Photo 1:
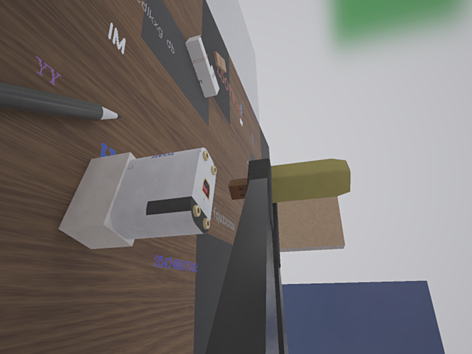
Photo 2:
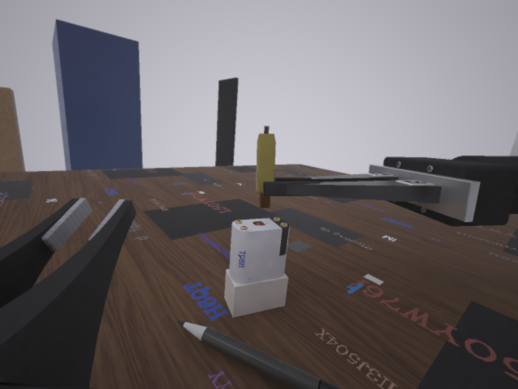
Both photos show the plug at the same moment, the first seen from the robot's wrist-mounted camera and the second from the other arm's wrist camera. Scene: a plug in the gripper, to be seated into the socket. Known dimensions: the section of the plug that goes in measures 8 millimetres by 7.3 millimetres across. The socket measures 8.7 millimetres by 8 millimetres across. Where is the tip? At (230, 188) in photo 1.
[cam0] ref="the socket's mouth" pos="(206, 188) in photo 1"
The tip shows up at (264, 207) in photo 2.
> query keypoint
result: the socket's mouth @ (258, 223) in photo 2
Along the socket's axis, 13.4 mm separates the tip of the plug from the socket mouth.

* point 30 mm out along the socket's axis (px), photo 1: (265, 181)
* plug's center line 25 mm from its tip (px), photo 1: (283, 183)
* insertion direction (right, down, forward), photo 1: [-0.95, 0.13, 0.28]
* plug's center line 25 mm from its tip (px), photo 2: (265, 173)
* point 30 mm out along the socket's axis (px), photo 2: (262, 185)
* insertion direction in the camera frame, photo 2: [-0.08, 0.97, 0.25]
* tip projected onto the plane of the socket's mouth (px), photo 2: (262, 223)
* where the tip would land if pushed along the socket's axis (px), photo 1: (204, 191)
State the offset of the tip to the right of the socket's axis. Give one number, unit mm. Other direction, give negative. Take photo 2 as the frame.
3
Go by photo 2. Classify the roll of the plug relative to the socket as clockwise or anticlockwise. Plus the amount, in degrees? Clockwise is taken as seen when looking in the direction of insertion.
17.8° clockwise
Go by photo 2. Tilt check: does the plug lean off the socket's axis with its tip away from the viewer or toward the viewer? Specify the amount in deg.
2.7° toward
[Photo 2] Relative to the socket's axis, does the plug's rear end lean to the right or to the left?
left
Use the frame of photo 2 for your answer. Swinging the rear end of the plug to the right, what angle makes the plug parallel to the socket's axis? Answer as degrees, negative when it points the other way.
3.7
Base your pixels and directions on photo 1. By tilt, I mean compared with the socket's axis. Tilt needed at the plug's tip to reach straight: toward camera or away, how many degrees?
Away, 4.6°
